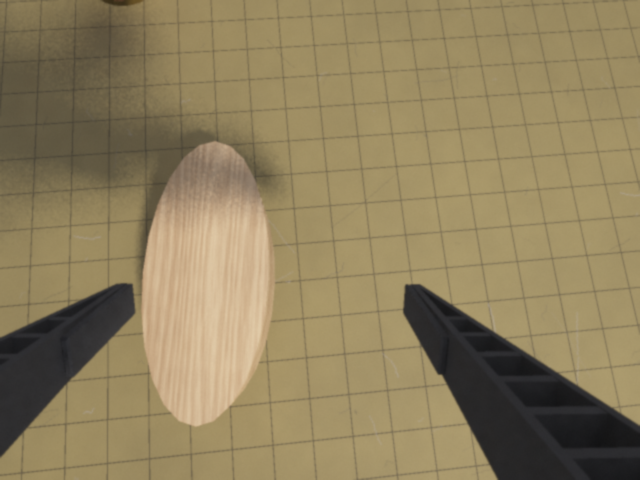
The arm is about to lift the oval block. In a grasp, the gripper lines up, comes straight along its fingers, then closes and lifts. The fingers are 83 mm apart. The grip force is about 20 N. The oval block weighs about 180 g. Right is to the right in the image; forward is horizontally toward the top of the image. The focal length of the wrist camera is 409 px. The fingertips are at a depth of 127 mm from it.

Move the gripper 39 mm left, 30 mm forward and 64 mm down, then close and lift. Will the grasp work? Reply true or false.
false

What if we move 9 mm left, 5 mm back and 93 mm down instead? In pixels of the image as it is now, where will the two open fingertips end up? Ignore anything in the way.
(189, 316) and (345, 316)

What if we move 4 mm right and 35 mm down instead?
(182, 302) and (392, 303)
